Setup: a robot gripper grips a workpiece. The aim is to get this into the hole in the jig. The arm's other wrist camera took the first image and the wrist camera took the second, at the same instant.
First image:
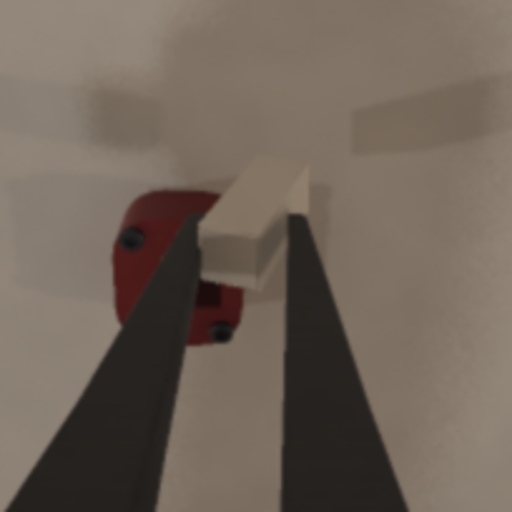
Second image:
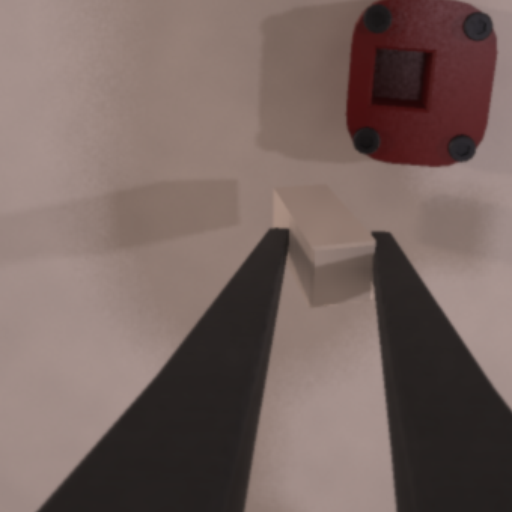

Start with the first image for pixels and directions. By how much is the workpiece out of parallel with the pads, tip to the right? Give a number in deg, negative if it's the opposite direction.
17.8

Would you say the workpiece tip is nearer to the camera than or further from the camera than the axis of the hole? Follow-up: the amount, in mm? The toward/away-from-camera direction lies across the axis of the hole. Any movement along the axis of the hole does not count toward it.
35 mm nearer

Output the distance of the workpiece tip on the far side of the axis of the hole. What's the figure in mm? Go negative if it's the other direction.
-35

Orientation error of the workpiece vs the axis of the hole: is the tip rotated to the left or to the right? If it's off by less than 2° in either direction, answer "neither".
Right

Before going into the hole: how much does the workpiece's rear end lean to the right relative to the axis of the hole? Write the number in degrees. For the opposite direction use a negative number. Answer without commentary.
-19.2

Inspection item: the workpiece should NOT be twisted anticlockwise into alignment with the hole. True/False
True

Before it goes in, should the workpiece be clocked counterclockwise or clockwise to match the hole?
clockwise
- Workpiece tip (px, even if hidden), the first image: (284, 181)
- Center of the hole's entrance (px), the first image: (195, 288)
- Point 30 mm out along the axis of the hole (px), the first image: (181, 371)
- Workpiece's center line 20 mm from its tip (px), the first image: (254, 222)
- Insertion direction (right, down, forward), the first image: [-0.02, -0.36, 0.93]
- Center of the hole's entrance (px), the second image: (401, 79)
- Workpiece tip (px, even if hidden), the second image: (299, 210)
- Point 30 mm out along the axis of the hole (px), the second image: (413, 102)
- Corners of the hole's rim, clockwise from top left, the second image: (376, 48), (433, 53), (427, 109), (371, 105)
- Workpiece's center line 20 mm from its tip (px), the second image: (321, 243)
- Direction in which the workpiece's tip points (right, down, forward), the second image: [-0.30, -0.28, 0.91]
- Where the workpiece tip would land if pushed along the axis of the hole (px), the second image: (299, 207)
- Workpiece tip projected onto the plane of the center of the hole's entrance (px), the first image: (283, 177)
